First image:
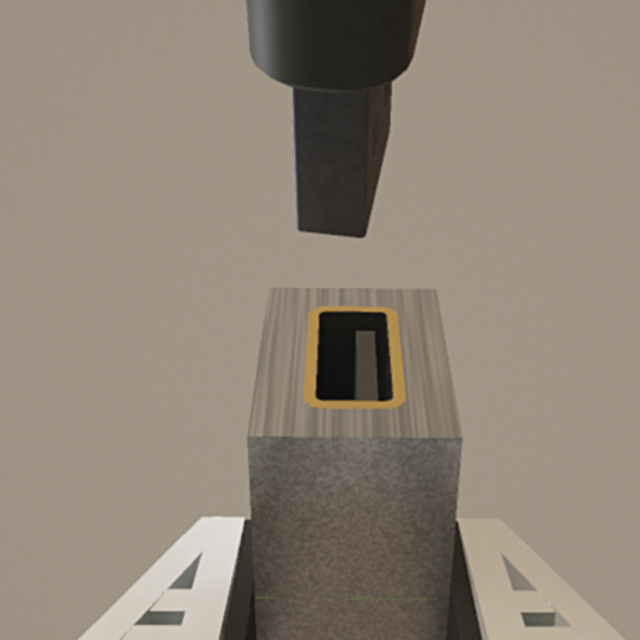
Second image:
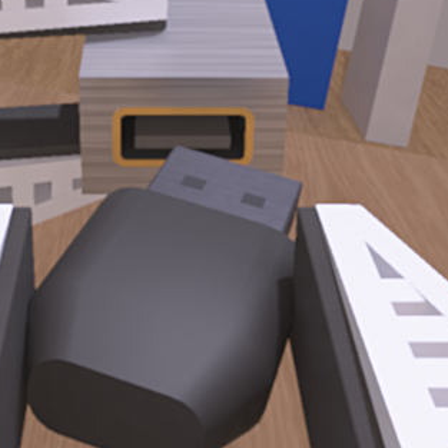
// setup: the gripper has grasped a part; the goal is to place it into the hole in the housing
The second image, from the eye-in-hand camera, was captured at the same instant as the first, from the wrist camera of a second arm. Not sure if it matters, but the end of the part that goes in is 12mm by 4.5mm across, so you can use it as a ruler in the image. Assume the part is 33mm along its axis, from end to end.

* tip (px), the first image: (345, 179)
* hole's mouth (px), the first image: (353, 353)
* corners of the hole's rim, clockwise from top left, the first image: (319, 311), (386, 312), (393, 402), (315, 401)
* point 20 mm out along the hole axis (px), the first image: (358, 58)
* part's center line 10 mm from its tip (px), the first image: (346, 44)
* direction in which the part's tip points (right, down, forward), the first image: [-0.01, 0.67, 0.75]
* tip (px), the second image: (234, 183)
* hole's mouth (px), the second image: (183, 137)
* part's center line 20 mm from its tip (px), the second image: (170, 306)
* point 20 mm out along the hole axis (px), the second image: (189, 243)
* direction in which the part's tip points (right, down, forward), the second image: [0.30, -0.35, 0.89]
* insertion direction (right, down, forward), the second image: [-0.01, -0.38, 0.93]
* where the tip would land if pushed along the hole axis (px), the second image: (226, 131)
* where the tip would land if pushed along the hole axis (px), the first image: (344, 324)

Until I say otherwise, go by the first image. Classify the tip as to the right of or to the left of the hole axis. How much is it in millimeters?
left, 0.7 mm

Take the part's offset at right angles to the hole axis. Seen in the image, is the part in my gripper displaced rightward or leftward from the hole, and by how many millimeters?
Leftward, 0.7 mm

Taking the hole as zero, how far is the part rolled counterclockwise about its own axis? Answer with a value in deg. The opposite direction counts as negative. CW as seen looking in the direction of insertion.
-9

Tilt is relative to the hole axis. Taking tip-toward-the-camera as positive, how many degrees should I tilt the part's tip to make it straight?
18 degrees

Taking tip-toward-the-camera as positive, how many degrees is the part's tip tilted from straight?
-18 degrees

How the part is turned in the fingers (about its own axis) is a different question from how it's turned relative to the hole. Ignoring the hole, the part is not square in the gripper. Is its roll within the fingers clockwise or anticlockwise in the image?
Clockwise

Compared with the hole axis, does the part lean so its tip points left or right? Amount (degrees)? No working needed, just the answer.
0°

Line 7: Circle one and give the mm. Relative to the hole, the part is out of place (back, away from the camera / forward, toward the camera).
Back, away from the camera, 4.3 mm

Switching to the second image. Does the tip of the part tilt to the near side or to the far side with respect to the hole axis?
far side

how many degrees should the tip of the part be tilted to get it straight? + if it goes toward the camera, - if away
+2°
